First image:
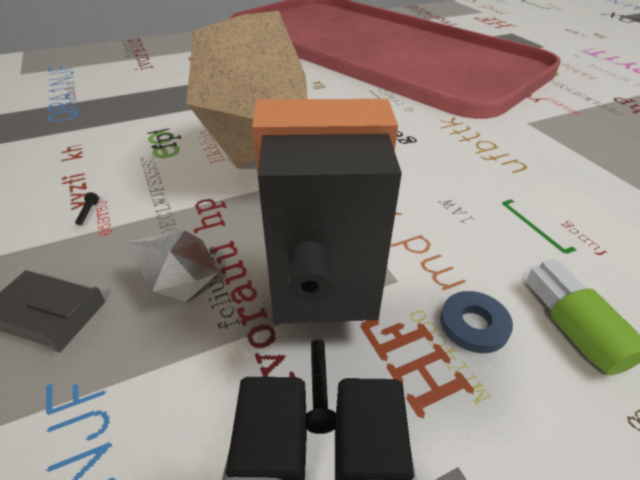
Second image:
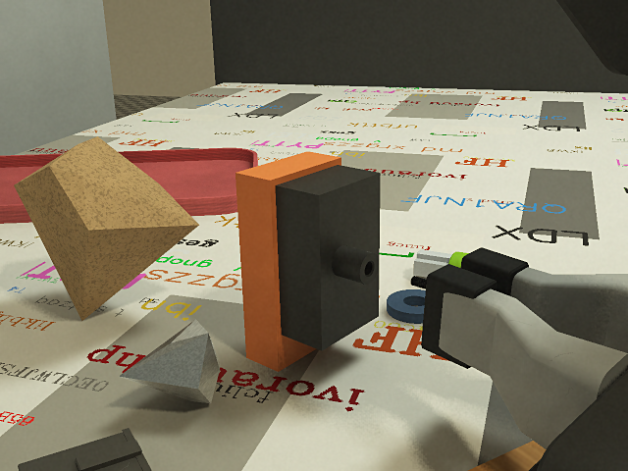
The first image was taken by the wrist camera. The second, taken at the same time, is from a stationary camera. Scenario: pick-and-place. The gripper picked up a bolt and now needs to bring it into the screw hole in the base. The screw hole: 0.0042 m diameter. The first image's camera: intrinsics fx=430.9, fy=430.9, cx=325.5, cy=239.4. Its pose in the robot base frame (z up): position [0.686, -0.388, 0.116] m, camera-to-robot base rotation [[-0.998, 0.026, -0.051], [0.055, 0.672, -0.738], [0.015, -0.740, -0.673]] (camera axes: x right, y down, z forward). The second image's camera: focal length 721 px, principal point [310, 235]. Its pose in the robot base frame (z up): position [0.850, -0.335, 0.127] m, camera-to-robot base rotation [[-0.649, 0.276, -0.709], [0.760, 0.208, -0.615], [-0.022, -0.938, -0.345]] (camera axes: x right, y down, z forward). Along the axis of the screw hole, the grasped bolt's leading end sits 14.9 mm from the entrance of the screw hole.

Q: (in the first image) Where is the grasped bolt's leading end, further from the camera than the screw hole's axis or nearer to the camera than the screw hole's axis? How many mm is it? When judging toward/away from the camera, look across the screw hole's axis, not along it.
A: 0 mm
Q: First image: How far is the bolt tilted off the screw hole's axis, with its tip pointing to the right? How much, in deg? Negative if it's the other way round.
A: 0
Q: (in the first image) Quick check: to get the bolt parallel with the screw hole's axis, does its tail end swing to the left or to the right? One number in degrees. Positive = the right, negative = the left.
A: 0
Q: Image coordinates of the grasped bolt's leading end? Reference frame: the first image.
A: [317, 343]
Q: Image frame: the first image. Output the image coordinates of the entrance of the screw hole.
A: [309, 288]
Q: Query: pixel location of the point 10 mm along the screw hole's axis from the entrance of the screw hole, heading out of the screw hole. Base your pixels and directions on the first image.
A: [310, 323]
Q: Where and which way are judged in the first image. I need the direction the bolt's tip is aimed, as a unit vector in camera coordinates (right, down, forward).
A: [-0.05, -0.67, 0.74]
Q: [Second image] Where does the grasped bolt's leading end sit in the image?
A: [413, 280]
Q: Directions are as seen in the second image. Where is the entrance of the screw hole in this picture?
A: [369, 268]
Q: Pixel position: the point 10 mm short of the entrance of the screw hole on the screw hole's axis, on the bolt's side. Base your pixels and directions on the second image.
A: [396, 276]
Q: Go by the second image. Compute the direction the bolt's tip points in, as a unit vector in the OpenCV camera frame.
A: [-0.76, -0.21, 0.62]
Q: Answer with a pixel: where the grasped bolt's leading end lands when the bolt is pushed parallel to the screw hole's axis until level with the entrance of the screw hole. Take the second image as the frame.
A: [372, 268]
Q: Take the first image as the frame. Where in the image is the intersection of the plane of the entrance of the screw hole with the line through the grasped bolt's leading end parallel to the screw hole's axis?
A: [315, 288]
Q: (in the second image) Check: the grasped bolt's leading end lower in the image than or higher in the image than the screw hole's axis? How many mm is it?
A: 0 mm
